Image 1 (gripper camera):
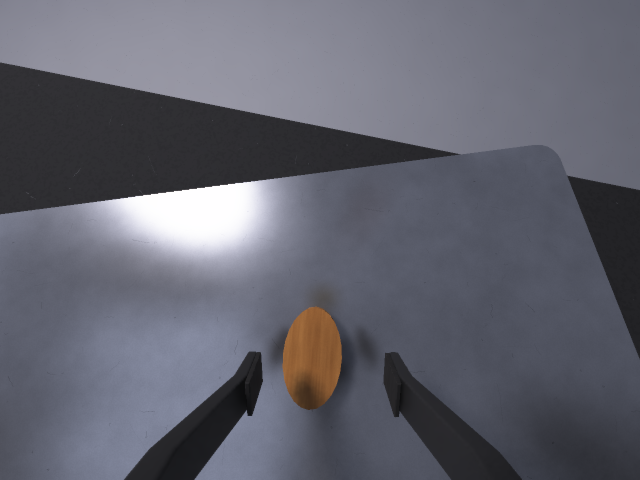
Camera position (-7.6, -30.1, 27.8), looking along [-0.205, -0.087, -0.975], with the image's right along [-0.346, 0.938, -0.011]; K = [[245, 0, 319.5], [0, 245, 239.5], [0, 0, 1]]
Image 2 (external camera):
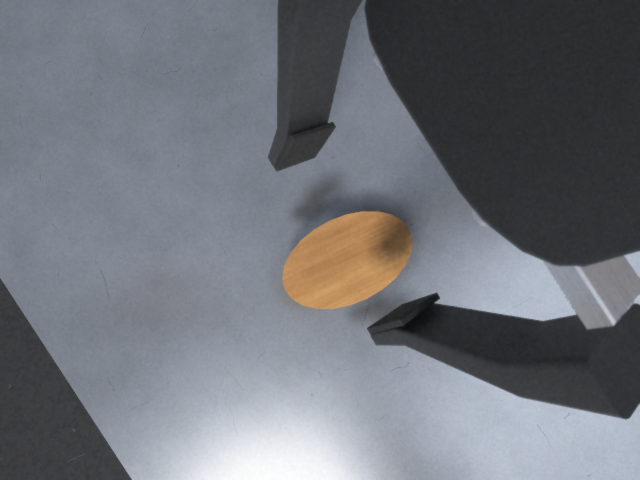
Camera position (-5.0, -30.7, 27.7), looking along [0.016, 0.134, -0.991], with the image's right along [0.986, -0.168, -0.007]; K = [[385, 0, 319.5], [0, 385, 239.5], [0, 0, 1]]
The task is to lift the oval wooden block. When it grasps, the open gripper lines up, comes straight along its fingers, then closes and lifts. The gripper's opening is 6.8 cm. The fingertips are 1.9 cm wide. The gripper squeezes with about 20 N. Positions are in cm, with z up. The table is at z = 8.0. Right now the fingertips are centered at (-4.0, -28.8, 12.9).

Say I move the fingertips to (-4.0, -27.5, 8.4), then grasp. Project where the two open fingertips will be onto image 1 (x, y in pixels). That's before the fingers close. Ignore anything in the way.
(292, 356) and (385, 356)

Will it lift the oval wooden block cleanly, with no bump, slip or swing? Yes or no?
No

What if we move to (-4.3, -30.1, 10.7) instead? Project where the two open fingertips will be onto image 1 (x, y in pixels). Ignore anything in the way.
(254, 344) and (357, 344)

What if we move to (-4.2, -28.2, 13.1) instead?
(273, 367) and (396, 368)

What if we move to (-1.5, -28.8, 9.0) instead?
(261, 388) and (359, 388)

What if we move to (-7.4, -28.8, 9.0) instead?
(293, 304) and (384, 305)
